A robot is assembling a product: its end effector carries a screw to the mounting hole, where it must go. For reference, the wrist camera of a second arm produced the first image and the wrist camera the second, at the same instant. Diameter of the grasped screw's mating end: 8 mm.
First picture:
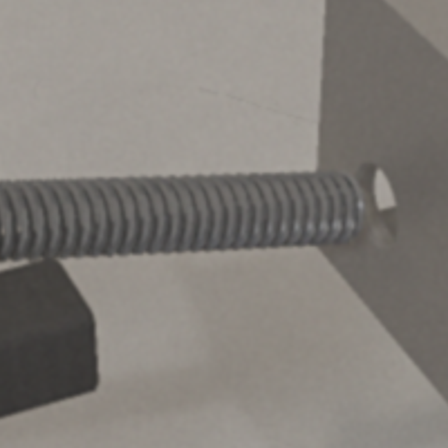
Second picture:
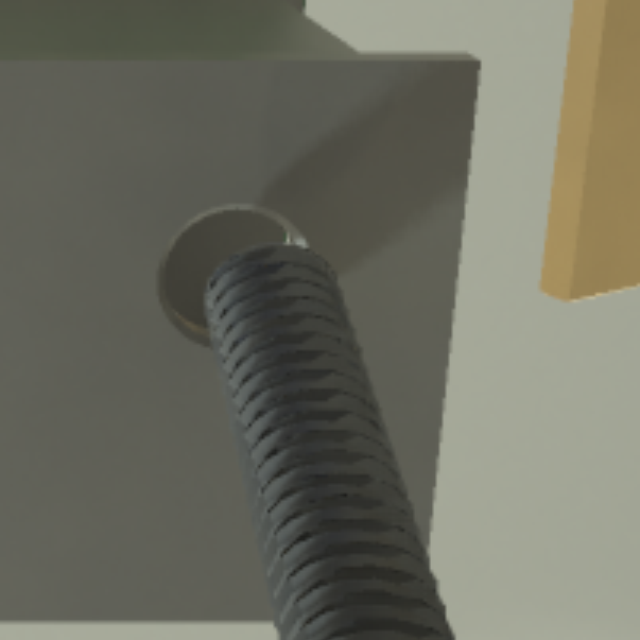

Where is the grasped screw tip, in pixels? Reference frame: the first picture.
[344, 207]
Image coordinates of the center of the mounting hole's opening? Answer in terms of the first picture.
[375, 206]
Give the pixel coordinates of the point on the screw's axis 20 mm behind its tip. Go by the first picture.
[185, 214]
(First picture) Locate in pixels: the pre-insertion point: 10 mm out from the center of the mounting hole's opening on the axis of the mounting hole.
[291, 227]
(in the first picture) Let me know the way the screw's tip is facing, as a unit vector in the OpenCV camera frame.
[0.82, -0.09, 0.56]
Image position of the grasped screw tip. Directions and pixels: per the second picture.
[269, 292]
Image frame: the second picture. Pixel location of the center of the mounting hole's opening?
[234, 277]
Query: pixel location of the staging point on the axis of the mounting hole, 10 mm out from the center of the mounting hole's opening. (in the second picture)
[281, 337]
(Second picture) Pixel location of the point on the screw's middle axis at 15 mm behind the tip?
[315, 458]
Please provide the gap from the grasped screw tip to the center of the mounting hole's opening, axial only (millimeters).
3.0 mm
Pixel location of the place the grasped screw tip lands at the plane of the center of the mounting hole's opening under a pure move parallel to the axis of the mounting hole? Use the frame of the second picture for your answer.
[255, 275]
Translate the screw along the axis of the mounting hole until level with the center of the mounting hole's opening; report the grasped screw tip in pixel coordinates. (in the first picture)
[369, 201]
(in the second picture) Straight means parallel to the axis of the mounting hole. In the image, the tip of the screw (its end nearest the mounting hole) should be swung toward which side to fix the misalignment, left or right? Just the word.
left
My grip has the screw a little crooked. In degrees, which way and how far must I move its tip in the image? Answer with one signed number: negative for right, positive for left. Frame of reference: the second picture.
5°
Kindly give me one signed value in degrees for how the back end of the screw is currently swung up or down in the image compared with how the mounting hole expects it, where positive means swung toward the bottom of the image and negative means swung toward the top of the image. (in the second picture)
+16°
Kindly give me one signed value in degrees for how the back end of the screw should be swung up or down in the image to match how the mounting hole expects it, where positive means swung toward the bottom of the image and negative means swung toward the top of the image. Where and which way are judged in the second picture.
-16°
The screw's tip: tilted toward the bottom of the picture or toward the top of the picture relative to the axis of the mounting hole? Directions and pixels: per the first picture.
down
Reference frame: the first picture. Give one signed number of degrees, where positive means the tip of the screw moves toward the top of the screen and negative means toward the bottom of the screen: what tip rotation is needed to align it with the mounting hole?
9
